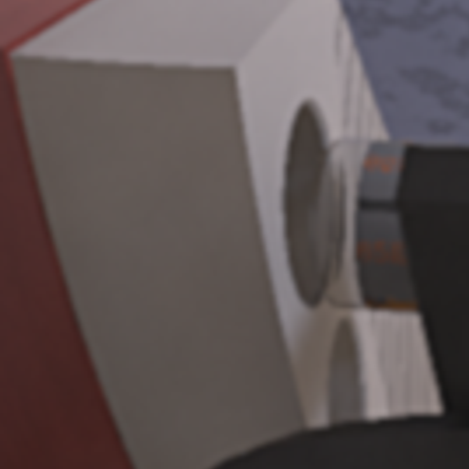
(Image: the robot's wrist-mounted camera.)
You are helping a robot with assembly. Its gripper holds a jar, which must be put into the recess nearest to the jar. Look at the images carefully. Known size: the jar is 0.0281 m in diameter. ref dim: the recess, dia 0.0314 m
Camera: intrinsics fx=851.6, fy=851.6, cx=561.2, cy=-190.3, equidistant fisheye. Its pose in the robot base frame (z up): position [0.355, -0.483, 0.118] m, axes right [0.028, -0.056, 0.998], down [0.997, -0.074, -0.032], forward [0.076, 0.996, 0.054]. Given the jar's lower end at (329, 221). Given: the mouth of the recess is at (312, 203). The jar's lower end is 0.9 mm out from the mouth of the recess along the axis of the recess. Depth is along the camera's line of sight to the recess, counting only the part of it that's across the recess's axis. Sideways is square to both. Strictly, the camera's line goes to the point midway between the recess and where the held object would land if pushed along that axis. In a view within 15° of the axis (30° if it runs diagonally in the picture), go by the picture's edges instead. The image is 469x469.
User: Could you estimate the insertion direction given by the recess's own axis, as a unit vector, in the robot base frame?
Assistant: [0.00, 0.00, -1.00]

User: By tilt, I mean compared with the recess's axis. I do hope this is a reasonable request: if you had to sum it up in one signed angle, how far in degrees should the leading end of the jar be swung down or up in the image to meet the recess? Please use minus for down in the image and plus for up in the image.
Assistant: -3°

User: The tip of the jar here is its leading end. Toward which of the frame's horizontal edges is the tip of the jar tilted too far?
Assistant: Toward the top edge

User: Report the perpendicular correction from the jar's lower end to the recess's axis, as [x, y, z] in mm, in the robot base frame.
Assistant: [-6.1, -4.7, 0.0]

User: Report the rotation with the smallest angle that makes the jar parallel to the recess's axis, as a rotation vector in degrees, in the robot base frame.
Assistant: [-3, -2, 0]

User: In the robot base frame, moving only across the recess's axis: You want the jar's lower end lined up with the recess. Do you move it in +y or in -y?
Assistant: -y

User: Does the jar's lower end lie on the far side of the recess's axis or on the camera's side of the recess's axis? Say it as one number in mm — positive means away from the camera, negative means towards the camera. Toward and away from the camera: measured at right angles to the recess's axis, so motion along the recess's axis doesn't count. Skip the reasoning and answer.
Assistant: 7.2

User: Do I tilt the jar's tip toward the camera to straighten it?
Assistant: Yes.

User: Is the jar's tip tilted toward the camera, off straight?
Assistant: No.

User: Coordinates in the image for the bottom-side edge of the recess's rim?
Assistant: (314, 303)

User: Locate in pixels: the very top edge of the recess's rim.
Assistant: (312, 104)

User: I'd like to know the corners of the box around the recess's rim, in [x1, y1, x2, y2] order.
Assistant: [284, 103, 335, 303]

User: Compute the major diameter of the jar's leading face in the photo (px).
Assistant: 145 px

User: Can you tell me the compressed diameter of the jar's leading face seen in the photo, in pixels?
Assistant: 39 px

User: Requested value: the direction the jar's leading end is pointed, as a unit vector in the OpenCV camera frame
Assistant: [-1.00, 0.00, 0.00]

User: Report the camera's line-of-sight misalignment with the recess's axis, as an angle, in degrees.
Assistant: 76 degrees

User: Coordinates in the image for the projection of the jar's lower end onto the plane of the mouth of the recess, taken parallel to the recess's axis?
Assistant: (323, 221)
